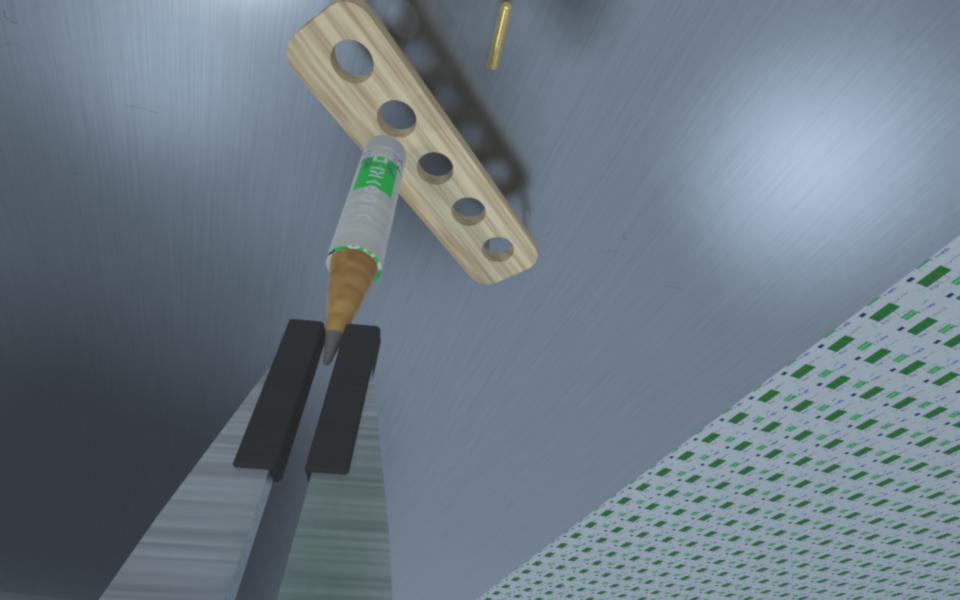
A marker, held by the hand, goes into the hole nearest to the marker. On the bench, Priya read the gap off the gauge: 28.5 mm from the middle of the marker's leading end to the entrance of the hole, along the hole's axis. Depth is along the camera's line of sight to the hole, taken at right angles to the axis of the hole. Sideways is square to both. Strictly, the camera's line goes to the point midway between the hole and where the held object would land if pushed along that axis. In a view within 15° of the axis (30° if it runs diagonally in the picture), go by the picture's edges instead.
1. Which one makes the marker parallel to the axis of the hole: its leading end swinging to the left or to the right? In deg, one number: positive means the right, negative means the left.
1

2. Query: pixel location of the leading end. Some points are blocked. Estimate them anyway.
x=385, y=153

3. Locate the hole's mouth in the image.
x=396, y=119

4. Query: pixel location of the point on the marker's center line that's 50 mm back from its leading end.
x=363, y=233

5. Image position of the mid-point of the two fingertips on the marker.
x=336, y=330

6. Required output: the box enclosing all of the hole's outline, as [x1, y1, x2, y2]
[376, 100, 416, 137]

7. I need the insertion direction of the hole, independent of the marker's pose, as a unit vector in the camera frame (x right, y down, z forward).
[0.02, -0.70, 0.72]

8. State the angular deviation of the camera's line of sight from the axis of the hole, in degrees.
27°

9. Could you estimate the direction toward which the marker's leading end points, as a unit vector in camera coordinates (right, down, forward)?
[0.00, -0.70, 0.72]

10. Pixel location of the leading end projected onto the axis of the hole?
x=386, y=153

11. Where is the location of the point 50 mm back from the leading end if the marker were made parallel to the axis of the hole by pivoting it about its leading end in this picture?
x=360, y=233

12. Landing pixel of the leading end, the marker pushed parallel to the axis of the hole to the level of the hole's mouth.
x=396, y=119
